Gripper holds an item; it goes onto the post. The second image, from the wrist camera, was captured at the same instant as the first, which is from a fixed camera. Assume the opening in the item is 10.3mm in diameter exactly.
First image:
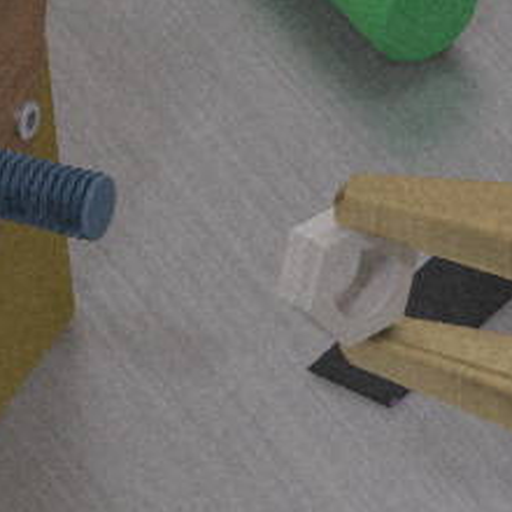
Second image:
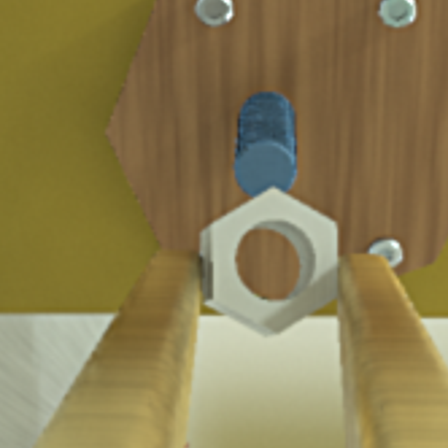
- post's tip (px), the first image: [101, 208]
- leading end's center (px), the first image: [329, 263]
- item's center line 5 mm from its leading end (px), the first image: [349, 275]
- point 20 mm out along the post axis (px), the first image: [232, 240]
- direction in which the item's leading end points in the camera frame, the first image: [-0.61, -0.37, 0.70]
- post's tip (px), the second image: [265, 171]
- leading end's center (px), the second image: [262, 266]
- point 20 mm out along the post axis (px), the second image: [263, 222]
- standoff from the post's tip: 35 mm
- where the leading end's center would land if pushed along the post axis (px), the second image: [265, 172]
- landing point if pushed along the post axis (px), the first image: [102, 208]
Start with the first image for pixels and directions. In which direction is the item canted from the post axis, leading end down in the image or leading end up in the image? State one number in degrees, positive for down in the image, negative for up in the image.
-10.1
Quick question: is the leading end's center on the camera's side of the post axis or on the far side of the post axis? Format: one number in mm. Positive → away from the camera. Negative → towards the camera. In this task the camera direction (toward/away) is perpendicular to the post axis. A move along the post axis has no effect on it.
0
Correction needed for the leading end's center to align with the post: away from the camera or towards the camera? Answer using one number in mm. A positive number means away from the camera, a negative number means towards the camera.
0
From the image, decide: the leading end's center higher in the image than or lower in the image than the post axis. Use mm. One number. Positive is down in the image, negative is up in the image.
0
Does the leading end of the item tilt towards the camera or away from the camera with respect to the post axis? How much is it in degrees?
away, 31.4°
